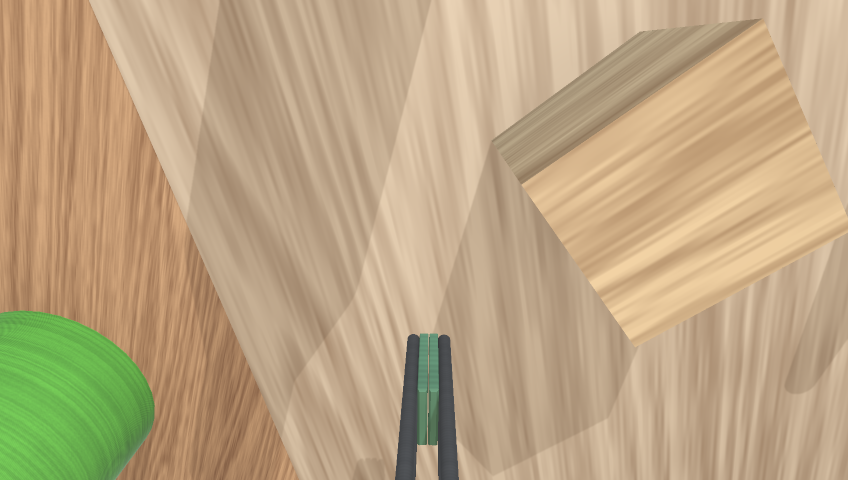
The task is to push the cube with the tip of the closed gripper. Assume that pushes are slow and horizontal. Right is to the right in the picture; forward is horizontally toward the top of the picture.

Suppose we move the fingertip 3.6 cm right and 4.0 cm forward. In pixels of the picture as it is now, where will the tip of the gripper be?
[584, 221]

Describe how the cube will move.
It slides, and turns clockwise by about 15° (seen from above).

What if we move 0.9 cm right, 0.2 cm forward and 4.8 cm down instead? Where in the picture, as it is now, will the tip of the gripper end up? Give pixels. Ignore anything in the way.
[453, 271]

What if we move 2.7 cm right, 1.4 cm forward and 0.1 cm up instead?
[535, 317]
